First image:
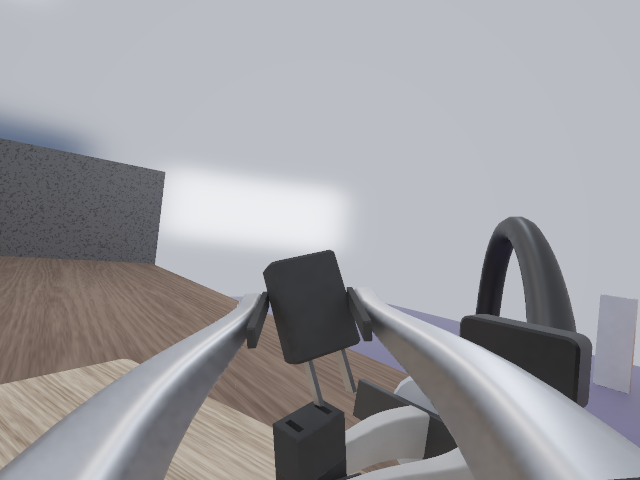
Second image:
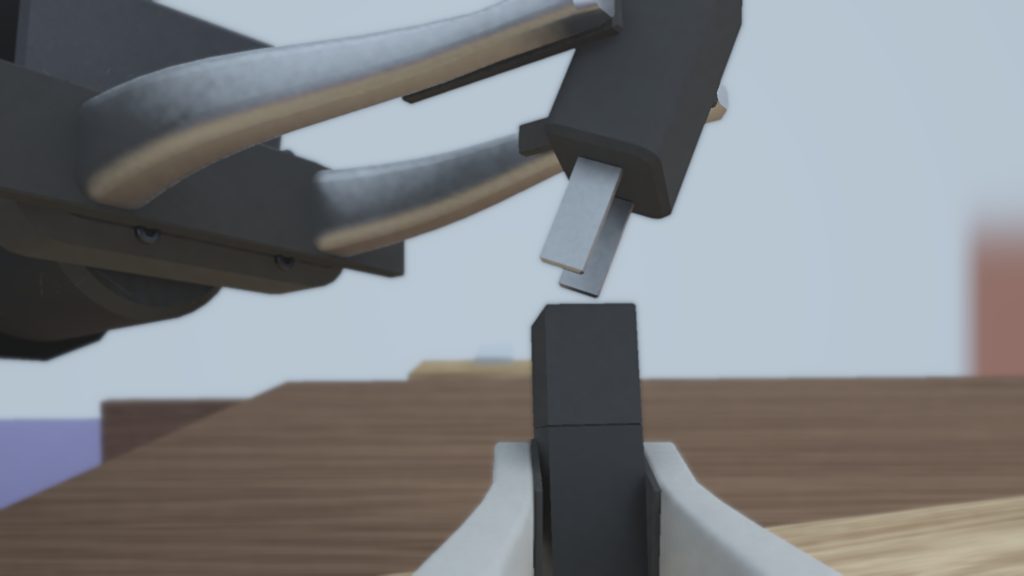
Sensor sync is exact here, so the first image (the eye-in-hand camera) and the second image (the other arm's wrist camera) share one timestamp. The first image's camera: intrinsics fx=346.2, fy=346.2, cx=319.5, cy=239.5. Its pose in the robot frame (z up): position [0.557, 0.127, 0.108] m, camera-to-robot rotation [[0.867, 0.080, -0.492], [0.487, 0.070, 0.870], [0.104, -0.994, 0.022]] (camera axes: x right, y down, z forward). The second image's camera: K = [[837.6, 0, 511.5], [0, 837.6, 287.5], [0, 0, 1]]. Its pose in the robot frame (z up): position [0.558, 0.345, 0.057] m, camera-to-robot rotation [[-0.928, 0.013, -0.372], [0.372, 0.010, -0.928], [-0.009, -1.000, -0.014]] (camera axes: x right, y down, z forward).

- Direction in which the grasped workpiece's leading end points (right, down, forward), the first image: [0.28, 0.94, -0.20]
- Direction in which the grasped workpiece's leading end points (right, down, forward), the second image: [-0.37, 0.92, -0.16]
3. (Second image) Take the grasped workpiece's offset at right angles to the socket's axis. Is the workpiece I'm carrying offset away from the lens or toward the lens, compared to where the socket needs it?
It's offset toward the lens.
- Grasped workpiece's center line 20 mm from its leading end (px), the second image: x=618, y=153
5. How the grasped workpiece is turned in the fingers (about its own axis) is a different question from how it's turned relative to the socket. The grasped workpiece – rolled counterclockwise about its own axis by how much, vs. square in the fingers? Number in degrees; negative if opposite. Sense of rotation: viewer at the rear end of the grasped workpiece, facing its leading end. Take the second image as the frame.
18.5
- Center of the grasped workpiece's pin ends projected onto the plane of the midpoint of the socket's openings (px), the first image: x=336, y=407
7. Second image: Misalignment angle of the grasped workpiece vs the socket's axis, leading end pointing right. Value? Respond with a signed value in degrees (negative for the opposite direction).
-22.9
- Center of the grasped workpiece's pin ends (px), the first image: x=335, y=398
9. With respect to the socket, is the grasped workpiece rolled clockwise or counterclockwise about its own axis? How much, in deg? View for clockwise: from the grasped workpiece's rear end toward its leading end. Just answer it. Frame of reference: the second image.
Clockwise, 19.7 degrees
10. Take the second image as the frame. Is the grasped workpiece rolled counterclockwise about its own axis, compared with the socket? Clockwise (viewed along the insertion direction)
No
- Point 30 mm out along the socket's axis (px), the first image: x=305, y=330
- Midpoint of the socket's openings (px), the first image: x=309, y=416
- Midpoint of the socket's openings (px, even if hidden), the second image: x=579, y=313
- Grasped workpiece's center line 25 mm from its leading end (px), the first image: x=316, y=327
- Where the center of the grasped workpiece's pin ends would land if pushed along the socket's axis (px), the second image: x=570, y=303
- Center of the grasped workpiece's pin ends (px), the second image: x=569, y=280
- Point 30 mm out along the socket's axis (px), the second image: x=571, y=126
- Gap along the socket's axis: 3.2 mm
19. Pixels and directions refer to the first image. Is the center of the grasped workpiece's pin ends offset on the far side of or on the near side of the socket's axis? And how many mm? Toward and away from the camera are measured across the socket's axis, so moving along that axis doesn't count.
Far side, 4.6 mm
